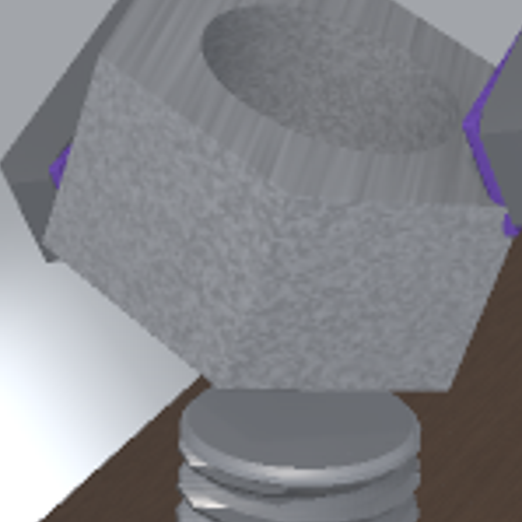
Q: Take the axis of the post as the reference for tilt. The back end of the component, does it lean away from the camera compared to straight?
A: No

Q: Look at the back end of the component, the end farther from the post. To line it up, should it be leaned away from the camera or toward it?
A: Away

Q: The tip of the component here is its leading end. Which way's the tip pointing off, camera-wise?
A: Away from the camera.

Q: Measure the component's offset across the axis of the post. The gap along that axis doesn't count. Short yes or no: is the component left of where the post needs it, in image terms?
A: Yes

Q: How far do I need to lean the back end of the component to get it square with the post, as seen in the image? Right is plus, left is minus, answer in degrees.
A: -15°
